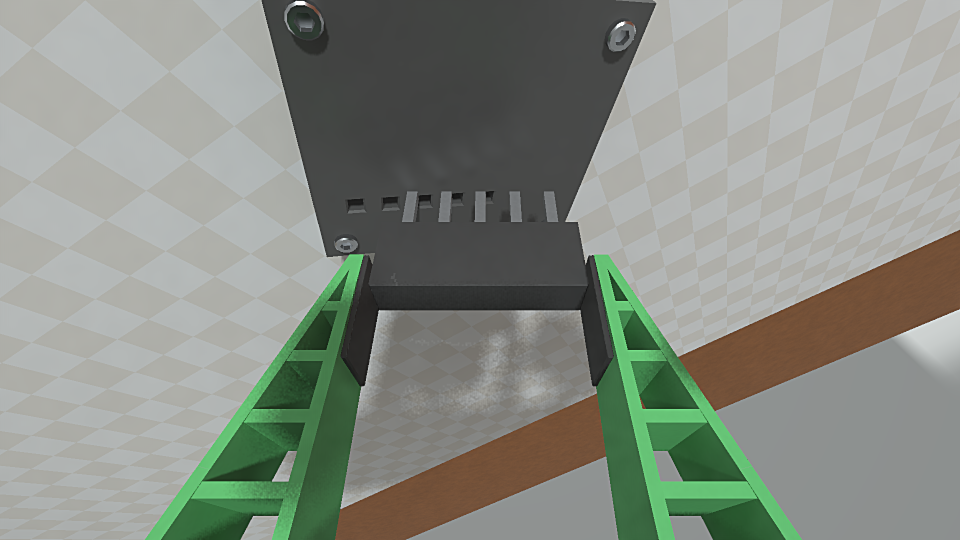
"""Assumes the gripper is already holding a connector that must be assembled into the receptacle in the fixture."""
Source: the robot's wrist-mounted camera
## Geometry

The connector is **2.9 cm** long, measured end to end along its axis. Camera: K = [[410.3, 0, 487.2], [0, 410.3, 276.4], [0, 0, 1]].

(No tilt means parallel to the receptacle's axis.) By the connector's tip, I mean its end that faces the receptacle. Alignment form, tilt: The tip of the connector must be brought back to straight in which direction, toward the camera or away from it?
The tip must be brought back 3° toward the camera.

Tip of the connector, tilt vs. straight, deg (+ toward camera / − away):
-3°

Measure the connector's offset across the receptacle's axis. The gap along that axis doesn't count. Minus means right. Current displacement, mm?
-13.5 mm

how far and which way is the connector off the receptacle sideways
13.5 mm right

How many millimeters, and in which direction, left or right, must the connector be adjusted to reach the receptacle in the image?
13.5 mm, left

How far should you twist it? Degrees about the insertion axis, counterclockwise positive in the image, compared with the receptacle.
-9

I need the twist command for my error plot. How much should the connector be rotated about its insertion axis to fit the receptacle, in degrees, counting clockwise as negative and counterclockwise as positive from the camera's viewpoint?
-9°

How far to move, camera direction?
1.4 mm away from the camera.

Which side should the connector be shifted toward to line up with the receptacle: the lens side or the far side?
the far side

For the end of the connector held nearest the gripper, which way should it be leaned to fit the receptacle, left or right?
right

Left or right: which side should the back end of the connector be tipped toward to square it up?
Right

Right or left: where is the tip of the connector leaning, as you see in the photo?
right
